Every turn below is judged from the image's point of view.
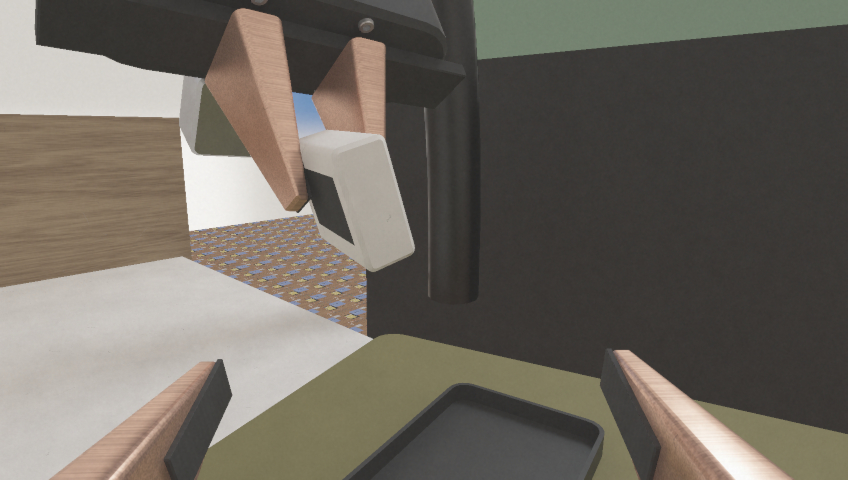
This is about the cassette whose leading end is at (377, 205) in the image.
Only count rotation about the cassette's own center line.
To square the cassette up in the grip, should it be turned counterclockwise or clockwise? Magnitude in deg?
Clockwise, 22.6°
